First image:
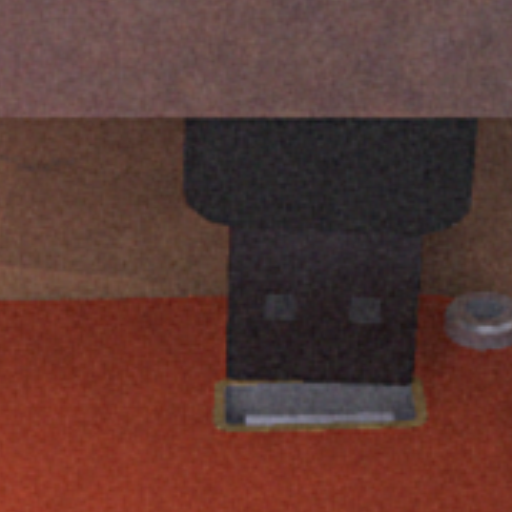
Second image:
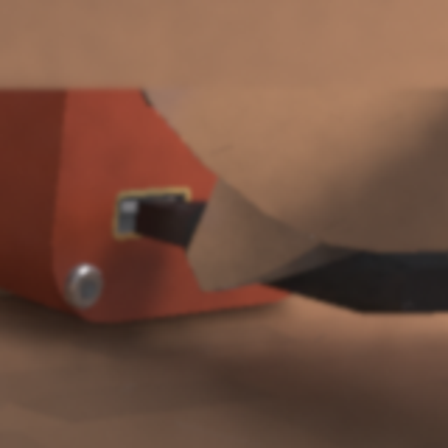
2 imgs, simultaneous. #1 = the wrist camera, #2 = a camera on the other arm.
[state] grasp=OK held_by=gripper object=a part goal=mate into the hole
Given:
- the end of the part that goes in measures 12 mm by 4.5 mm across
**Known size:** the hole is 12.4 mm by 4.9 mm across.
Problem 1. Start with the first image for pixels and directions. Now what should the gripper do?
Tilt the part's tail end 2 deg left, pivoting on its tip. Twist it 3 deg counterclockwise, as seen from its tail end. Then push it straight in.
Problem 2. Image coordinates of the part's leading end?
[319, 365]
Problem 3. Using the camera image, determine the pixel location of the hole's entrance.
[319, 402]
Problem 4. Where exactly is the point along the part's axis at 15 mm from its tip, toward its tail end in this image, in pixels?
[329, 159]
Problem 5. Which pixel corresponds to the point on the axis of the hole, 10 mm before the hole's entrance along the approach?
[319, 268]
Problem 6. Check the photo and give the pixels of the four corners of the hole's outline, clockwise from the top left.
[225, 384], [410, 380], [417, 421], [224, 425]
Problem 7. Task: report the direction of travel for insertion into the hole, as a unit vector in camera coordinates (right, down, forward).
[0.00, 0.92, 0.40]
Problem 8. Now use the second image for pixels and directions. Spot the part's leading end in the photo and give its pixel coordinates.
[167, 216]
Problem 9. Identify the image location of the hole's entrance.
[151, 212]
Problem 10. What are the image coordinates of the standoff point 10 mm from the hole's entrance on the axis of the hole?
[206, 229]
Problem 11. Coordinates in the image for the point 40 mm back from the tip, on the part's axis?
[399, 280]
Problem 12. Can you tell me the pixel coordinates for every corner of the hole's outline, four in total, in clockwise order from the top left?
[119, 197], [186, 192], [183, 227], [116, 234]
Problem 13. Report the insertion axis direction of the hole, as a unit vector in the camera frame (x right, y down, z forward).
[-0.66, -0.16, 0.74]
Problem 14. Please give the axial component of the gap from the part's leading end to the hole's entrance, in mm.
2.9 mm
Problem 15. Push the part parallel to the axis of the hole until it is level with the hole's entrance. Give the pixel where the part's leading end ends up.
[152, 211]
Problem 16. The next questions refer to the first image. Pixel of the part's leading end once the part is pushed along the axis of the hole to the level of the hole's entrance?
[319, 403]
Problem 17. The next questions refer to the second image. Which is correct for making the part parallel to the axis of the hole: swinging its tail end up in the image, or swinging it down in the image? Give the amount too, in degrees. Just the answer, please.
down, 1 deg
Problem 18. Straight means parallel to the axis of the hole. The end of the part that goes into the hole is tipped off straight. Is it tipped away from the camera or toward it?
away
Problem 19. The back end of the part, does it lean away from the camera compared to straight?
No
